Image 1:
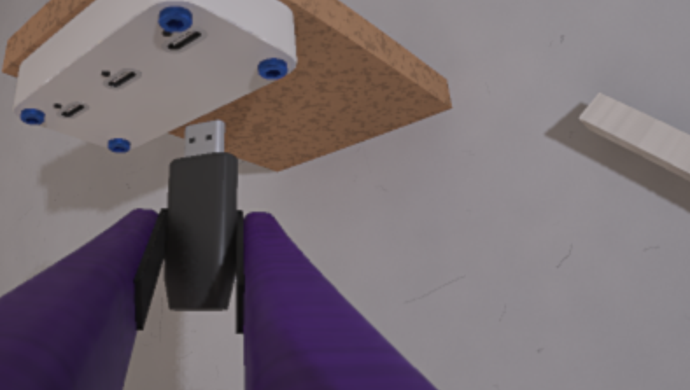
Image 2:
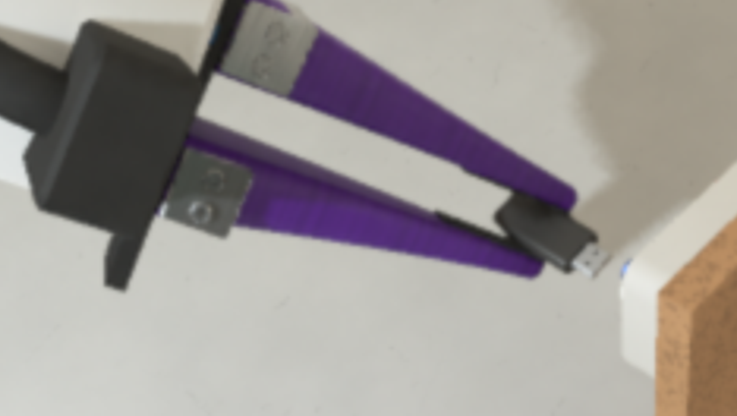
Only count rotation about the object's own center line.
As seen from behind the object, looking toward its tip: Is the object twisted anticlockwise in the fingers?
Yes

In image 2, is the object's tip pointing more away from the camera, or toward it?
Toward

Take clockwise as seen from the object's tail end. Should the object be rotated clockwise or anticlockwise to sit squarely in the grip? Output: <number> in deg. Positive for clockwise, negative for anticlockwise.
29

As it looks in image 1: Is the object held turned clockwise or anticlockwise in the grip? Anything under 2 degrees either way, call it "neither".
Anticlockwise
